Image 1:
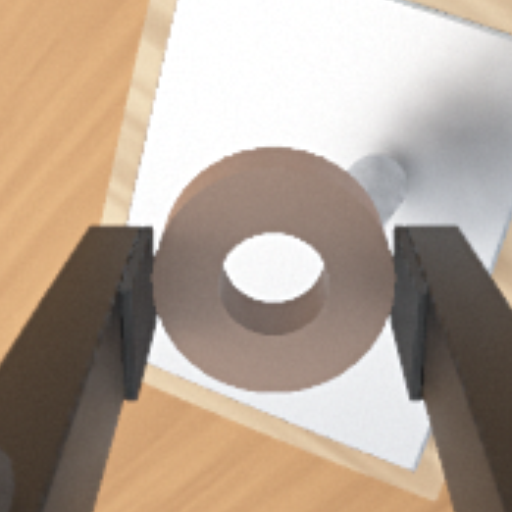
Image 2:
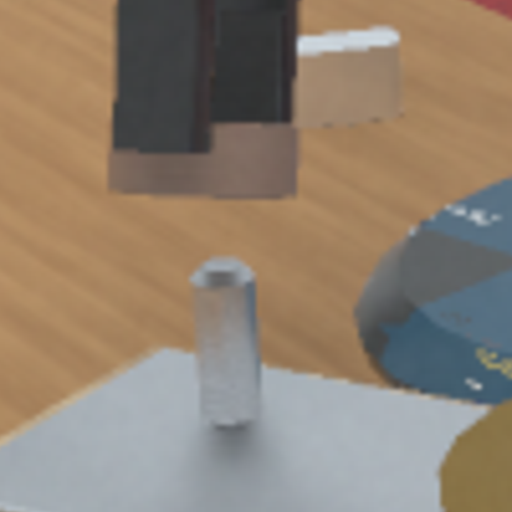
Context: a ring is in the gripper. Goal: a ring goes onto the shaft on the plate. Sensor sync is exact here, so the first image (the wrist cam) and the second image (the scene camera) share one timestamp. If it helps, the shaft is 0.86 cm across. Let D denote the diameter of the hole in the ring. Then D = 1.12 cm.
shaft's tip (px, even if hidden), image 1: (336, 231)
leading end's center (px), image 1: (273, 255)
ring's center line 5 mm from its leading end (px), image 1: (273, 271)
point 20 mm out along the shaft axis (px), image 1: (285, 290)
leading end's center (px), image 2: (201, 193)
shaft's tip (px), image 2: (221, 264)
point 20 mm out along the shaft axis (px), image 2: (211, 122)
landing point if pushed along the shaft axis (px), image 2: (207, 275)
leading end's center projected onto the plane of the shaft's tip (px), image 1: (304, 224)
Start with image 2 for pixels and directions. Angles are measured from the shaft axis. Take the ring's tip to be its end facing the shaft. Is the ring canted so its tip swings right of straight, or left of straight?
Left
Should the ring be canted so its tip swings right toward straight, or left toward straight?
Right
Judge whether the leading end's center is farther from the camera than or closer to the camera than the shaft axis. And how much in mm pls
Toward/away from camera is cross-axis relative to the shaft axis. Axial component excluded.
closer, 3.6 mm
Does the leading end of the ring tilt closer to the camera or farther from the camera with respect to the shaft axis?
closer
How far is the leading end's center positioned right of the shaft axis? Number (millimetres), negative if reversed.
-1.9
